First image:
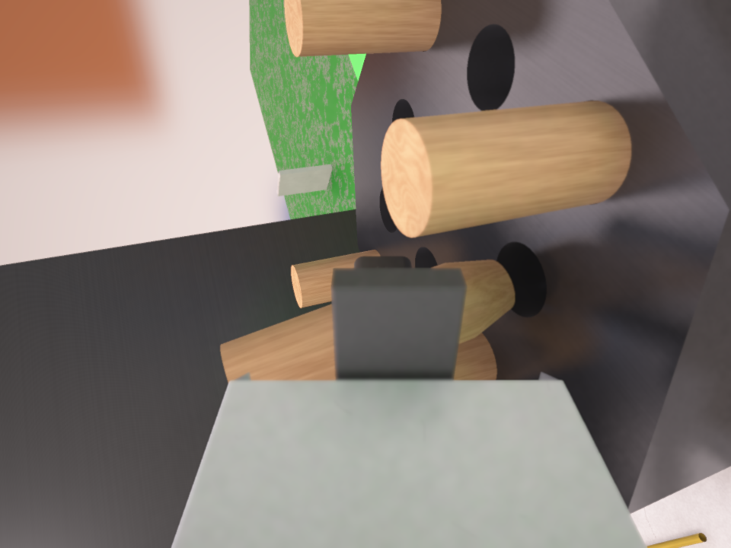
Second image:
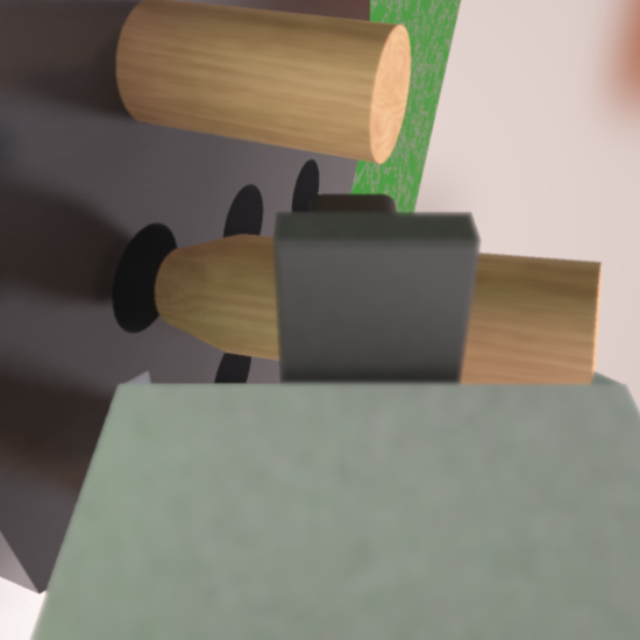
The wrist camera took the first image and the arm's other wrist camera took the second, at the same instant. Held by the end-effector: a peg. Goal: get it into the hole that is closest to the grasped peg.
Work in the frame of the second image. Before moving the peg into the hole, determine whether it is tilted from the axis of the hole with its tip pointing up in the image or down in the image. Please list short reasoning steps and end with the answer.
Tip at (179, 286)
50 mm back along its center line: (419, 314)
If it were straight, that would be at (420, 348)
The difference has a component of 32.1 px up in the image
At about 5.71 px/mm, that's 32.1 / 5.71 = 5.6 mm
Its back end leans asin(5.6 / 50) = 6° that way, so its tip points down in the image
So: down
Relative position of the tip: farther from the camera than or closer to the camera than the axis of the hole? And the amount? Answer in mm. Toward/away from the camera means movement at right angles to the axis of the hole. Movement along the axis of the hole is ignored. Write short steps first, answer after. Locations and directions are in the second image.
The second image: tip at (179, 286), hole at (147, 278)
The first image: tip at (498, 284), hole at (519, 279)
Let g be the gap along the axis, d the offset away from the second image's camera, and s the offset downward in the second image
s ≈ 0.0 mm
In the second image it looks 6.4 mm out along the axis: 0.86 g + 0.51 d = 6.4
In the first image it looks 0.0 mm across the axis (down is positive): -0.99 d - 0.14 s = 0.0
Solving: g = 7.4 mm, d = 0.0 mm
So: 0.0 mm
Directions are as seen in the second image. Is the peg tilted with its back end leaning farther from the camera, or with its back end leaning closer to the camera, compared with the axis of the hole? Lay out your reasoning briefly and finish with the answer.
If it were straight, the peg would be seen about 62° from end-on
It's seen about 56° from end-on
Its back end leans 62 - 56 = 6° closer to the camera, so its tip points farther from the camera
So: closer
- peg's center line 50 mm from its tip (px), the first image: (340, 346)
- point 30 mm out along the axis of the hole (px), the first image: (430, 300)
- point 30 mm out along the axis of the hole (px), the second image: (280, 312)
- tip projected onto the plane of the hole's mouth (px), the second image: (147, 278)
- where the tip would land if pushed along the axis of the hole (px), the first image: (519, 279)
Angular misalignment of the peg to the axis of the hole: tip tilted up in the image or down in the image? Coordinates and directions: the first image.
up
